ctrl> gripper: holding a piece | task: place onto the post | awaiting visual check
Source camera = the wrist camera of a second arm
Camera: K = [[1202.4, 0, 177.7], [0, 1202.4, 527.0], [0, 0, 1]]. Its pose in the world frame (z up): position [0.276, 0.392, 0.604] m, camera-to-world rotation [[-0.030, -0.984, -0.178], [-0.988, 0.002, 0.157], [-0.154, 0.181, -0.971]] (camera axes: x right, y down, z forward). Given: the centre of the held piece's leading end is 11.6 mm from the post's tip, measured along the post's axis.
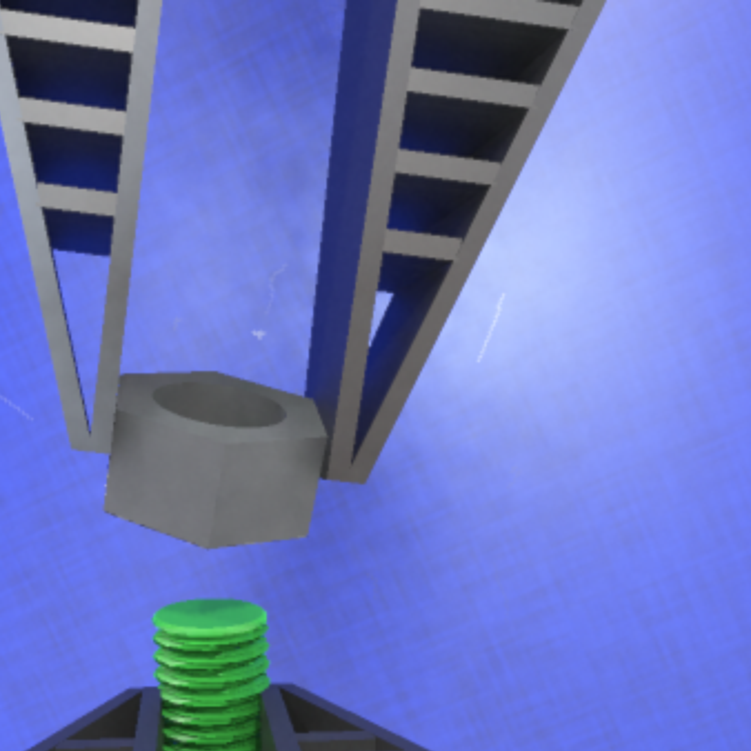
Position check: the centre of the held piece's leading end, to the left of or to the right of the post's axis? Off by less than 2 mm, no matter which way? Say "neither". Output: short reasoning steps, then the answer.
Leading end at (203, 503), post at (209, 612)
Gap along the axis ≈ 11.6 mm
Pushed straight on, it lands at (207, 618)
Its miss has a component of 2.8 px to the left
Scale that way ≈ 10.0 px/mm
Offset = 2.8 / 10.0 = 0.3 mm
Answer: neither
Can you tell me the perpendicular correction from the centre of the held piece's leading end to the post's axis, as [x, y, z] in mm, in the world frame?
[0.1, 0.0, -1.9]
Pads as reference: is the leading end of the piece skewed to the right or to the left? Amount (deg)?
1° left
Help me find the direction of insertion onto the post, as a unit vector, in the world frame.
[-1.00, 0.00, -0.03]
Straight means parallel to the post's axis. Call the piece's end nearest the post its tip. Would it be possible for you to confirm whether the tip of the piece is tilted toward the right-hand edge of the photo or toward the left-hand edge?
It is tilted toward the left-hand edge.
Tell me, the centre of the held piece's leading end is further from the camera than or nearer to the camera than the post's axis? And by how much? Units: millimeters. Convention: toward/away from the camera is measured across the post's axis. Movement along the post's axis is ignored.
1.9 mm nearer
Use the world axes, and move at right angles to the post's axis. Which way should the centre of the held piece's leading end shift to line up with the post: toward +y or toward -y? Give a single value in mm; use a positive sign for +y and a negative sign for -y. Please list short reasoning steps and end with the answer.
Move to the right ≈ 0.3 mm, along [0.00, -0.99, -0.14]
Move further from the camera ≈ 1.9 mm, along [0.03, 0.14, -0.99]
y: 0.3 × -0.99 + 1.9 × 0.14 = 0.0 mm
Answer: 0.0
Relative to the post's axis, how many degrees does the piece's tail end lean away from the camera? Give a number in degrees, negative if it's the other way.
-11
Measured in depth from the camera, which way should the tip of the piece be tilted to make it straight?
Toward the camera
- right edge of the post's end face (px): (266, 611)
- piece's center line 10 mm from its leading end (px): (219, 406)
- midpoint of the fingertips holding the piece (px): (210, 465)
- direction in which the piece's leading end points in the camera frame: [-0.14, 0.91, 0.39]
